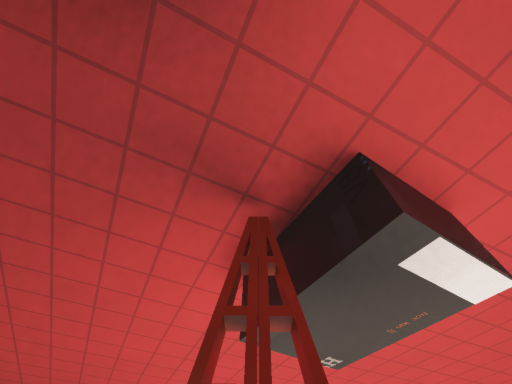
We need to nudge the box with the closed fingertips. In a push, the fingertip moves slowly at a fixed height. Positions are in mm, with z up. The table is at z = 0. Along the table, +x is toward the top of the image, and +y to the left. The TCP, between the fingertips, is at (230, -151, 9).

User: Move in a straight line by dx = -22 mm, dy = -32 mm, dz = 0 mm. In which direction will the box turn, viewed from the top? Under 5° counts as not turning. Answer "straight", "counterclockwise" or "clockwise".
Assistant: straight

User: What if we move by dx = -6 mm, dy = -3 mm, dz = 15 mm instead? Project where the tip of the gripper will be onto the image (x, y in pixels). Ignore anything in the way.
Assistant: (267, 258)

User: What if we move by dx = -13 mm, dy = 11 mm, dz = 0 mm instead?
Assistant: (232, 243)

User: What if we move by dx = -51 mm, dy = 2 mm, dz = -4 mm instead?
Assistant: (254, 287)
